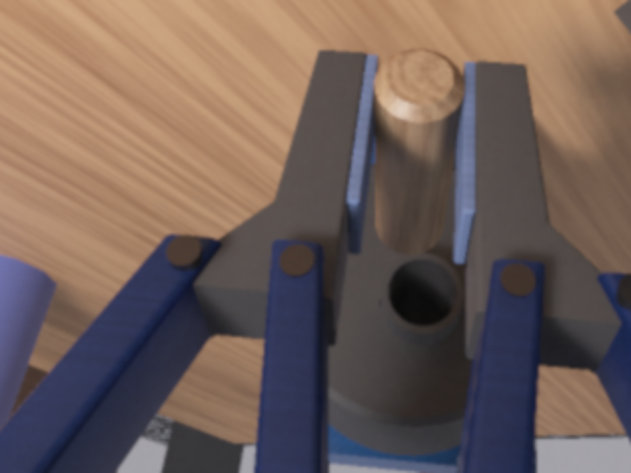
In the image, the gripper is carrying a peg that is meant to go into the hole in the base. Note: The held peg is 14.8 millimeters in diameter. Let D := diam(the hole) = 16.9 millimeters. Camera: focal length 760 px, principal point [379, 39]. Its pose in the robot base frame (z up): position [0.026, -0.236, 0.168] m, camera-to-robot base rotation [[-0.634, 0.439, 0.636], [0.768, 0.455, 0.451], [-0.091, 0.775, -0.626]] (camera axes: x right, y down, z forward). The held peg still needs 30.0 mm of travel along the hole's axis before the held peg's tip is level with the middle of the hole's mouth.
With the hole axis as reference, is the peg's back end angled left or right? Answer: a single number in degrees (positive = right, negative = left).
0
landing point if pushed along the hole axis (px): [405, 278]
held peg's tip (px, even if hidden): [409, 226]
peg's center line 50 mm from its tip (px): [418, 96]
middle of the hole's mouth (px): [422, 291]
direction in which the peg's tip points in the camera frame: [0.00, 0.63, 0.78]
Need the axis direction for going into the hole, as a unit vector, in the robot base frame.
[0.77, 0.64, 0.00]
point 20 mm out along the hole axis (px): [425, 259]
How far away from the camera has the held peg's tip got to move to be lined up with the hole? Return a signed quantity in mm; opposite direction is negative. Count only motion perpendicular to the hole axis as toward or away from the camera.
-3
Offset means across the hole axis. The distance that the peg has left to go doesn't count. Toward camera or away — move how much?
3 mm toward the camera.
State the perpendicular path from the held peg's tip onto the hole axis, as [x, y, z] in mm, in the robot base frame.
[-2.7, 3.3, 2.9]
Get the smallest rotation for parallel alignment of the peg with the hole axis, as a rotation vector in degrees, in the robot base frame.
[0, 0, 0]
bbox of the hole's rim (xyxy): [388, 259, 456, 326]
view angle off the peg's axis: 25 degrees
